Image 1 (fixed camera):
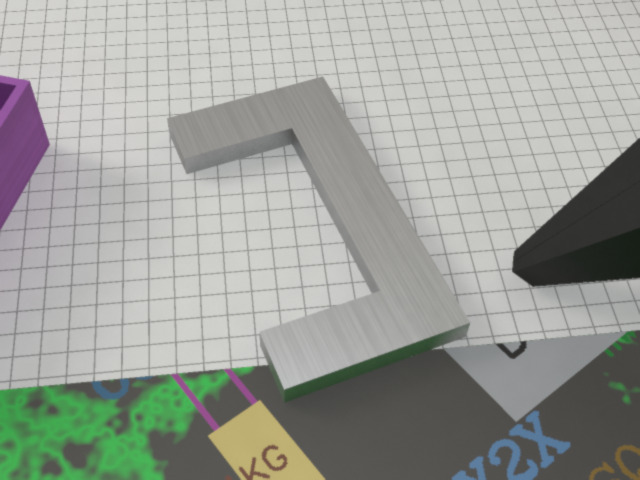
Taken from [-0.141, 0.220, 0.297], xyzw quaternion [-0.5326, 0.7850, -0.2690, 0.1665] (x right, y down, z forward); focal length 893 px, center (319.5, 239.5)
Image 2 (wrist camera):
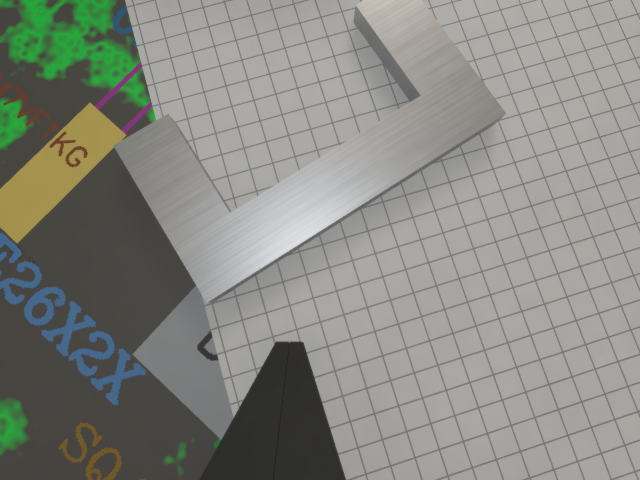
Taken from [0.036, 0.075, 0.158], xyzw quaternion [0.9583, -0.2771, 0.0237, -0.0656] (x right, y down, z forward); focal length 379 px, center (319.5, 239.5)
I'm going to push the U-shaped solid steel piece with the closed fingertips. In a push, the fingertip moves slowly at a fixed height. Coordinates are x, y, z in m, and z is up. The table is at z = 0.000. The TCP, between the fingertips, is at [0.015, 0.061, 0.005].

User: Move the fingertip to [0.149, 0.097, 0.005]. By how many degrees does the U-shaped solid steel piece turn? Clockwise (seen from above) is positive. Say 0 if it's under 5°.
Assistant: 0

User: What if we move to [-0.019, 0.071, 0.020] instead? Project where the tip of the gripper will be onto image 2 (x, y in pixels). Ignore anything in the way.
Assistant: [188, 386]
